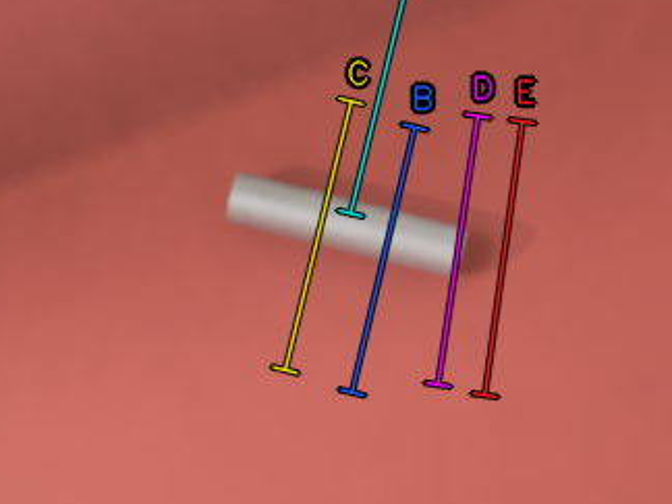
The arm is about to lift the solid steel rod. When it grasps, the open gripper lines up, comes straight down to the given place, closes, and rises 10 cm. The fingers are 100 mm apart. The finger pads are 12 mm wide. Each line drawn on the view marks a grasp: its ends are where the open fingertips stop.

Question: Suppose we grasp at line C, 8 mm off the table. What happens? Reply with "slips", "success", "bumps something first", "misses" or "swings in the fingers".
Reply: success
